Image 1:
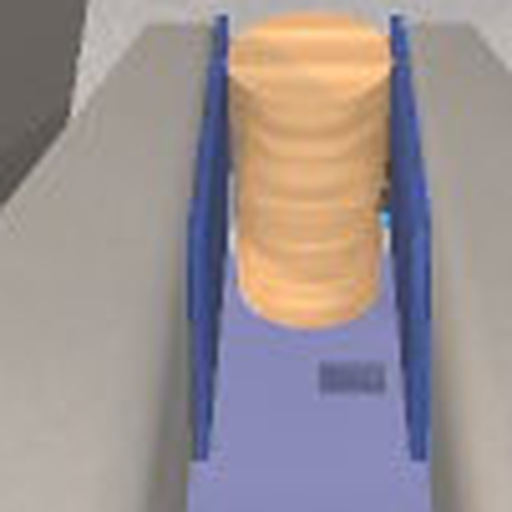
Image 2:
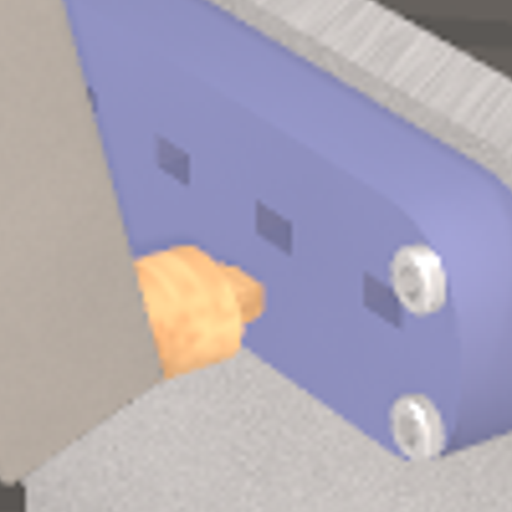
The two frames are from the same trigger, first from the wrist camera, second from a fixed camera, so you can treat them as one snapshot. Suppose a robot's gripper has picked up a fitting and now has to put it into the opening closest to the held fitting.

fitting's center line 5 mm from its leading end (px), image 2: [204, 302]
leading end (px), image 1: [308, 314]
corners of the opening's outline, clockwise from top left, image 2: [255, 199], [291, 223], [292, 257], [256, 233]

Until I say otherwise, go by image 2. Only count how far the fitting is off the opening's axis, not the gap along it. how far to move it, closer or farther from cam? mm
farther, 2.0 mm

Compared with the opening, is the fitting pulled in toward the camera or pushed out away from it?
Pulled in

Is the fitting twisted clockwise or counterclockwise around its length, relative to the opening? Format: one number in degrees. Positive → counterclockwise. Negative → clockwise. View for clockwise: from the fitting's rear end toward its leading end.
0.0
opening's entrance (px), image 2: [273, 228]
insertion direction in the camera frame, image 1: [0.00, 0.81, 0.59]
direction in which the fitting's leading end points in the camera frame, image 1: [0.00, 0.81, 0.59]
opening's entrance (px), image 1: [352, 377]

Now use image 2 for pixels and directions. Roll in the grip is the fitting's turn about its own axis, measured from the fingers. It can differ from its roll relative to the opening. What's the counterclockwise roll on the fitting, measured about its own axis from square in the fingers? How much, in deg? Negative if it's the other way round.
0.0
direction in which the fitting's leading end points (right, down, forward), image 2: [0.84, -0.31, 0.44]
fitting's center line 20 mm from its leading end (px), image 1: [308, 170]
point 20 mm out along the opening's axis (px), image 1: [356, 239]
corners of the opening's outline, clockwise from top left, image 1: [320, 361], [384, 361], [386, 394], [320, 394]
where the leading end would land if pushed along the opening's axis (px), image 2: [298, 272]
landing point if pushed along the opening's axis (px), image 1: [308, 351]
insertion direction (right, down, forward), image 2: [0.84, -0.31, 0.44]
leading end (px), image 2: [249, 288]

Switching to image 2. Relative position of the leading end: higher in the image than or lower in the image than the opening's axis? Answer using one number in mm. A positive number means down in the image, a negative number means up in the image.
+4.7

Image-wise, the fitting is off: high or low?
Low

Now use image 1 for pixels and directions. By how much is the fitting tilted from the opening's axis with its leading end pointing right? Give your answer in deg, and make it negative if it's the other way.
0.0
